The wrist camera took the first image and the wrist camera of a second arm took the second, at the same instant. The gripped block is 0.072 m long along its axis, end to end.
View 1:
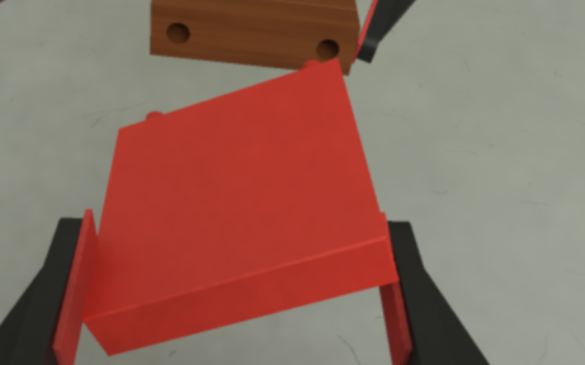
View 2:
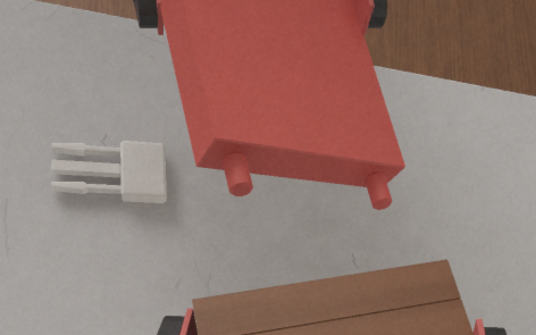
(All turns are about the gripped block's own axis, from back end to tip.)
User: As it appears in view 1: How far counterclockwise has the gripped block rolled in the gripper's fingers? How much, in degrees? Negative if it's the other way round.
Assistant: 20
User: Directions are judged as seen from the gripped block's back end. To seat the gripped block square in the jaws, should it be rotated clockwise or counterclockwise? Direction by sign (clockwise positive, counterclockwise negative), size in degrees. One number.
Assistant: 20
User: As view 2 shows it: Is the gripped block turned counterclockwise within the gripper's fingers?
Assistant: No
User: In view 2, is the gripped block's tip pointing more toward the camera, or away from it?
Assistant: Toward
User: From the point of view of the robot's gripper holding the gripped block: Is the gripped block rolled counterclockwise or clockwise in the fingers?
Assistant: Counterclockwise
